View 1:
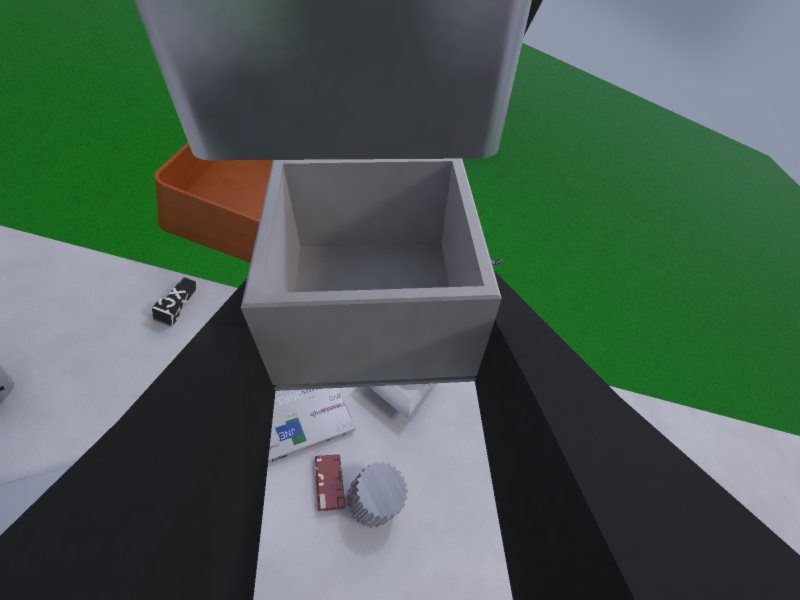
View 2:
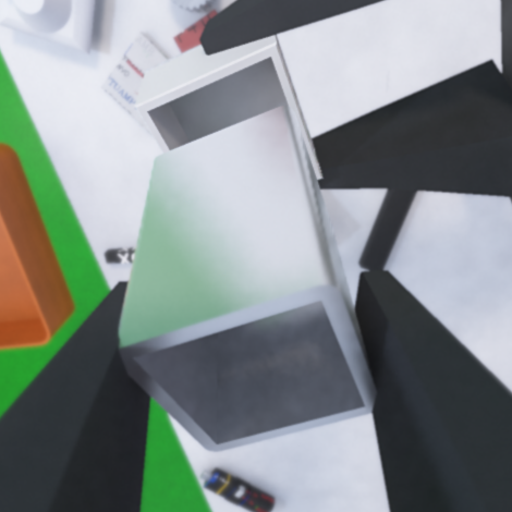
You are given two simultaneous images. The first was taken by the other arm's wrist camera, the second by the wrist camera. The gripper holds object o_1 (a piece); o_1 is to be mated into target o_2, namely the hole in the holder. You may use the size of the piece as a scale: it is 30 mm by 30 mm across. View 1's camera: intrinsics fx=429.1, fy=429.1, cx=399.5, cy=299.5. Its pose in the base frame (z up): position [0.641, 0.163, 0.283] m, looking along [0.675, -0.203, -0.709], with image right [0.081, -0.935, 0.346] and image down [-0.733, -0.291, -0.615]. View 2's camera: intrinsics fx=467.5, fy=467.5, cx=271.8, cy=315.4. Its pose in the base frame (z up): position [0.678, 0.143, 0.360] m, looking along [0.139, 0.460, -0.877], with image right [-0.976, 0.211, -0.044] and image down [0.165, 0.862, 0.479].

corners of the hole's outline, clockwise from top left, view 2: (146, 111), (271, 56), (313, 174), (207, 215)
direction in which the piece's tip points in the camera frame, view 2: [-0.07, -0.72, 0.69]
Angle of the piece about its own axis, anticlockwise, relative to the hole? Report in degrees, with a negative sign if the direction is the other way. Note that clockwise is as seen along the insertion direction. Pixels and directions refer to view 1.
-1
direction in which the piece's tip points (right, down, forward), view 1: [-0.03, 0.64, 0.77]
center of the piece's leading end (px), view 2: (247, 194)
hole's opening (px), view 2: (235, 145)
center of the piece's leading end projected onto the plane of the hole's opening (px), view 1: (359, 223)
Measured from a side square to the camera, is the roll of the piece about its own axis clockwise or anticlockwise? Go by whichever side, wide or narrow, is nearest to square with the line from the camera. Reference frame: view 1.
clockwise
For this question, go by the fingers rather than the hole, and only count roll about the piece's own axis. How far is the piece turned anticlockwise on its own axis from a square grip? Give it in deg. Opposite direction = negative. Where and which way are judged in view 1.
20
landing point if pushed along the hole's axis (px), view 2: (244, 149)
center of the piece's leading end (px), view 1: (350, 87)
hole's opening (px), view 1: (370, 216)
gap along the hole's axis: 20.6 mm
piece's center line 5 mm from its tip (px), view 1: (347, 40)
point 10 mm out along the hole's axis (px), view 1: (368, 160)
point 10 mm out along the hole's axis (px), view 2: (236, 165)
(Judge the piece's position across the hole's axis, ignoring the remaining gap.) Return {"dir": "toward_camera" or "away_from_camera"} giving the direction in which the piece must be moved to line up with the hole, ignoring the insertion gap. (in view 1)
{"dir": "away_from_camera"}
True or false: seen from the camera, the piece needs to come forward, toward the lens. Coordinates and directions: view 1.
False
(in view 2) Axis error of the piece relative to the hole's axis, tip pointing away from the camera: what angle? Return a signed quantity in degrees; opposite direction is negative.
0
